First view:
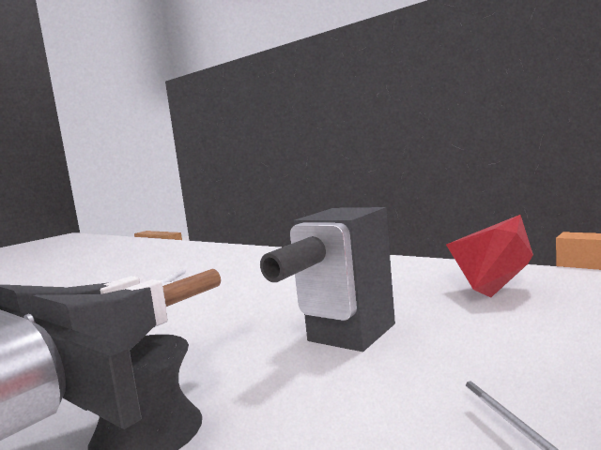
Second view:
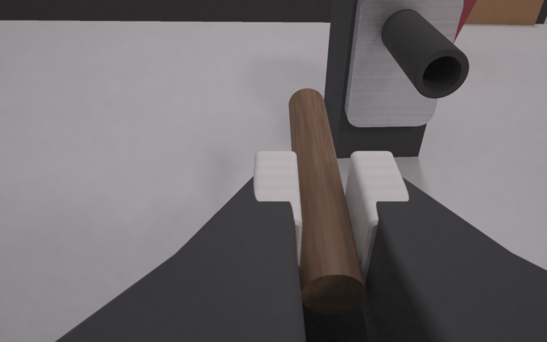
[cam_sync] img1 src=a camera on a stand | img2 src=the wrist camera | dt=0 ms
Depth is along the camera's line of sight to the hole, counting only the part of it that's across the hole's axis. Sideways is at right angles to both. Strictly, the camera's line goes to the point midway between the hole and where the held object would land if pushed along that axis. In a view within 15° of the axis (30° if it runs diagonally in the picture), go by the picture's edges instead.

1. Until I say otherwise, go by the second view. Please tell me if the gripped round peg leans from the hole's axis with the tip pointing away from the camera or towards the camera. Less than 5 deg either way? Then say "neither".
neither

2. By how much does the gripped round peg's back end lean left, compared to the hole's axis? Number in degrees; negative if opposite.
2

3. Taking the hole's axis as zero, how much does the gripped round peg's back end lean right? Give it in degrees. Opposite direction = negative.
-2
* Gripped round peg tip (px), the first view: (214, 277)
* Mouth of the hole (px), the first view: (271, 268)
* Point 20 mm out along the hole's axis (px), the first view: (241, 280)
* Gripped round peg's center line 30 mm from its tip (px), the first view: (165, 296)
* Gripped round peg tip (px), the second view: (306, 104)
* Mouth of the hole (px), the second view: (442, 74)
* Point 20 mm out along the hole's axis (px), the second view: (474, 110)
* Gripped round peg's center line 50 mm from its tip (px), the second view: (325, 242)
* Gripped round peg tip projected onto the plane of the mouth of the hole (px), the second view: (305, 99)
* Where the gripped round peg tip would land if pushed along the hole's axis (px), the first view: (218, 276)
